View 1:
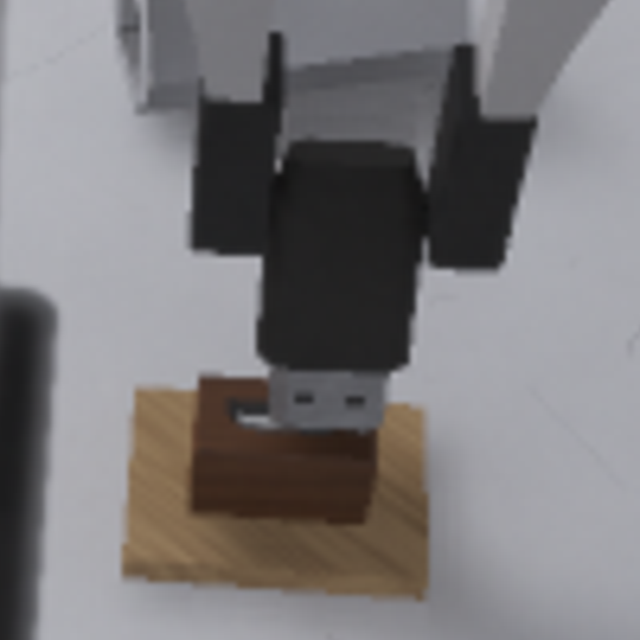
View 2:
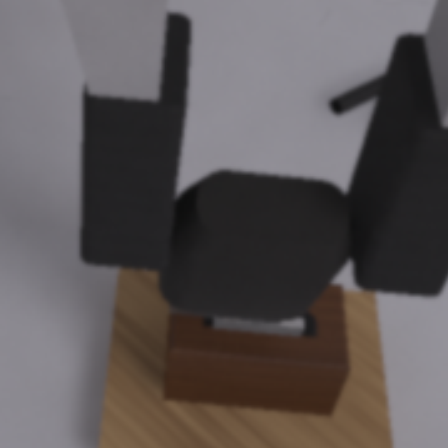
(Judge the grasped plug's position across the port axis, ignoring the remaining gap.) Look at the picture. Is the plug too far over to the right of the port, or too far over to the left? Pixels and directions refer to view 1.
right
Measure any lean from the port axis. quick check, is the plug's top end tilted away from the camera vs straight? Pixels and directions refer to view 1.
yes
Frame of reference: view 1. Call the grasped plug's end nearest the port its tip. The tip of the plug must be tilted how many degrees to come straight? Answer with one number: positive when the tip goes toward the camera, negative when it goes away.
-19°
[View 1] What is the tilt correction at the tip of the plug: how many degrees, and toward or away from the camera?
19° away from the camera
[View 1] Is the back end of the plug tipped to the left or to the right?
left
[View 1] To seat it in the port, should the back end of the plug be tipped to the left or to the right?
right
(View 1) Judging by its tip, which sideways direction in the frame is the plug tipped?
Right
